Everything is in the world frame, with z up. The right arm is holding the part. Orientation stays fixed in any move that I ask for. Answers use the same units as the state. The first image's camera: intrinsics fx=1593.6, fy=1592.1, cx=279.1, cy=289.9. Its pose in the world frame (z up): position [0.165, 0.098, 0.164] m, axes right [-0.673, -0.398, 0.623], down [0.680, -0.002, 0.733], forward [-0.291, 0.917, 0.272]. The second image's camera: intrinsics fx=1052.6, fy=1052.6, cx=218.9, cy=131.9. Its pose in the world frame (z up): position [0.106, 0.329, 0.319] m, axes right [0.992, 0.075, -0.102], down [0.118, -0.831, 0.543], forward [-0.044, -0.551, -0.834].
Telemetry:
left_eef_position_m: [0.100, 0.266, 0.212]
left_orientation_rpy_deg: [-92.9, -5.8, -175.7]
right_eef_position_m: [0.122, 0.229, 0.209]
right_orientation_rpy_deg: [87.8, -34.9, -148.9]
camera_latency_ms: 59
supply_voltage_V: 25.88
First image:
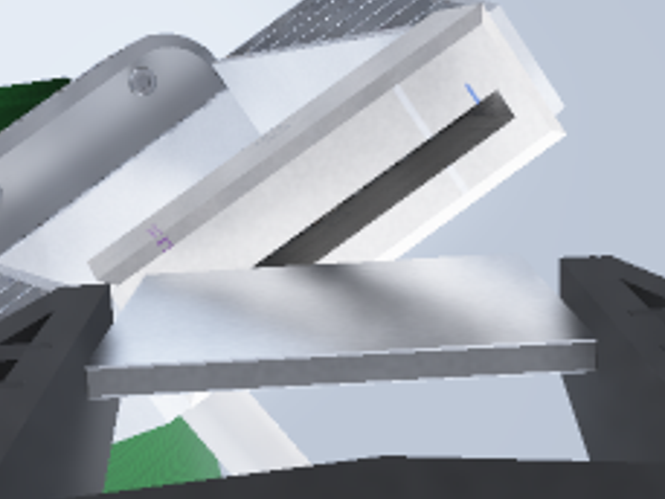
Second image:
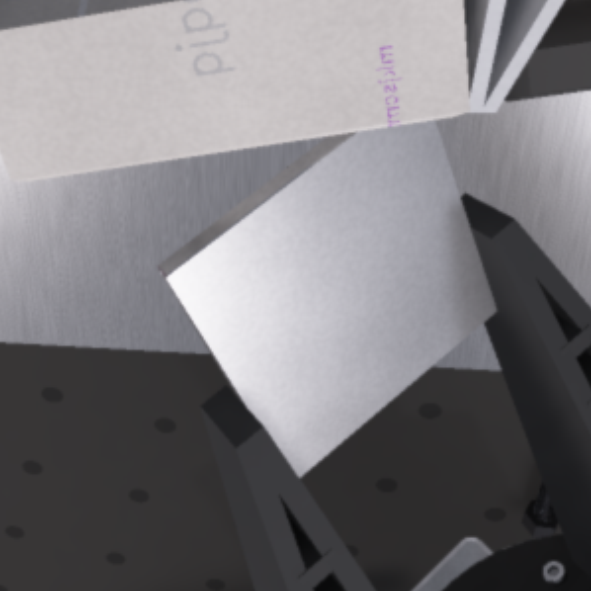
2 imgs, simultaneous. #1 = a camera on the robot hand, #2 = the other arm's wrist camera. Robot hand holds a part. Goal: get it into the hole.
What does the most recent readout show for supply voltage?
25.88 V
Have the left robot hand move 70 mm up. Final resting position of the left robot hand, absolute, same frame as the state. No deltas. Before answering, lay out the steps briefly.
Now at [0.100, 0.266, 0.212]
Move by [0.000, 0.000, 0.070]
x: 0.100 + 0.000 = 0.100
y: 0.266 + 0.000 = 0.266
z: 0.212 + 0.070 = 0.282
=> [0.100, 0.266, 0.282]
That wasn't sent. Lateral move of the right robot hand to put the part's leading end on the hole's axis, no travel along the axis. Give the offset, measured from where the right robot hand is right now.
[-0.007, -0.002, -0.002]
